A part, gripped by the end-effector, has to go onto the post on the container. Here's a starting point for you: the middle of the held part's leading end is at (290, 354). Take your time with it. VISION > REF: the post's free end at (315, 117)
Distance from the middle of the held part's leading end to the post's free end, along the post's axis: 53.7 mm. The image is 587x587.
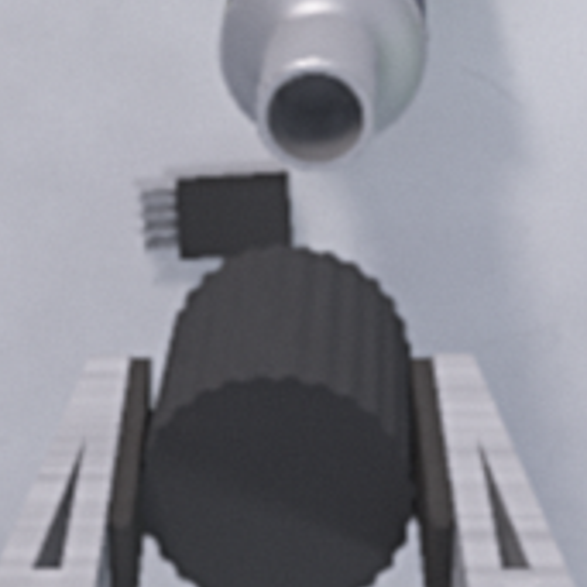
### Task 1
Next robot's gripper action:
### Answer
It's lined up and straight, so guide it straight on.
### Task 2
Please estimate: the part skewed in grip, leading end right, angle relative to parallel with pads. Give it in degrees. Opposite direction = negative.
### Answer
3
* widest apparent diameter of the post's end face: 121 px
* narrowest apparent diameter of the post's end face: 111 px
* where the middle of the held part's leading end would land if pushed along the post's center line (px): (315, 117)
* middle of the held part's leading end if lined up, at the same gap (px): (289, 354)
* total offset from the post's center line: 0.0 mm
